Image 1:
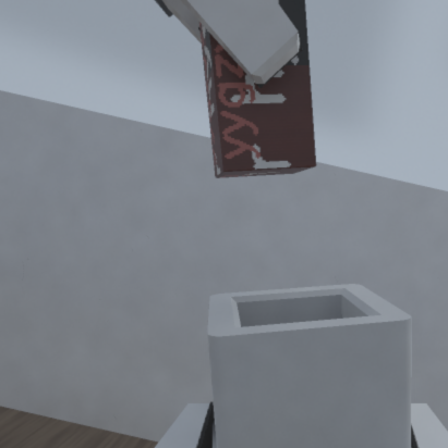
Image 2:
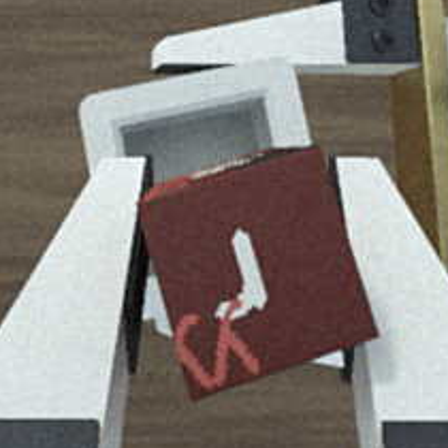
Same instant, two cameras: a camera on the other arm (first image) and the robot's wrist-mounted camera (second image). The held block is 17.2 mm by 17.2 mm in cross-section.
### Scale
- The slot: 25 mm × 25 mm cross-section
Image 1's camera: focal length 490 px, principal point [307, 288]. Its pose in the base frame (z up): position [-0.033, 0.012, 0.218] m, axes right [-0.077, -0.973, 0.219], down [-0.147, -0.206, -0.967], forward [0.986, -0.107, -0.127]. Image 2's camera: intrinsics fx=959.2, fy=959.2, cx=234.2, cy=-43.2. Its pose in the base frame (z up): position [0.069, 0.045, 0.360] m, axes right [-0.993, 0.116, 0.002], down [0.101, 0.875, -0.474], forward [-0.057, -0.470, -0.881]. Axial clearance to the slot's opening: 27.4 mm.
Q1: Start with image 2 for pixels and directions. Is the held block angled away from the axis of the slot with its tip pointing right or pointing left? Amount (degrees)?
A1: Right, 1 deg
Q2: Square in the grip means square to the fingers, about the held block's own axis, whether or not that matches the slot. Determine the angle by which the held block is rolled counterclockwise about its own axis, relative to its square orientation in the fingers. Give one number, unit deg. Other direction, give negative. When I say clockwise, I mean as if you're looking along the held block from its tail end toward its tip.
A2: 17
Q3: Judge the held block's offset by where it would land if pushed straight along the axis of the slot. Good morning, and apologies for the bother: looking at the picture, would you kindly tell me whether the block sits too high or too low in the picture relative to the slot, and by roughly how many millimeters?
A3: Too low, by 5.7 mm
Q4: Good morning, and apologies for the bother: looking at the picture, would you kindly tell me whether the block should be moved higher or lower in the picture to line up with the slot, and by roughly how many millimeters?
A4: Higher, by 5.7 mm
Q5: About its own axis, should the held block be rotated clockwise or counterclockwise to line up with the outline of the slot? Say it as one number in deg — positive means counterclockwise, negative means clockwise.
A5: -5
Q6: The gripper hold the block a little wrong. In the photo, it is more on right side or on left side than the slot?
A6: Right side
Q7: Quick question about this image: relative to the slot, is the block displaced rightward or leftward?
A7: It's displaced rightward.
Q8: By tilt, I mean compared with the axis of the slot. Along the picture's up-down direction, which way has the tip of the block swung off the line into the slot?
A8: Upward
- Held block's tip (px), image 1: [262, 172]
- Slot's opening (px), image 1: [298, 304]
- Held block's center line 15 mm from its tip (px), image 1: [255, 93]
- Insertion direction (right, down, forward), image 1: [0.04, 0.98, 0.19]
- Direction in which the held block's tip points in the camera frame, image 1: [0.07, 0.98, 0.17]
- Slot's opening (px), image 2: [207, 184]
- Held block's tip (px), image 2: [229, 227]
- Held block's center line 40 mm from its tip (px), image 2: [249, 258]
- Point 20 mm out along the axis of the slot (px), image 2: [213, 184]
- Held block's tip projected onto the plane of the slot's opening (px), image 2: [217, 220]
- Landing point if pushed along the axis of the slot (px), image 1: [270, 307]
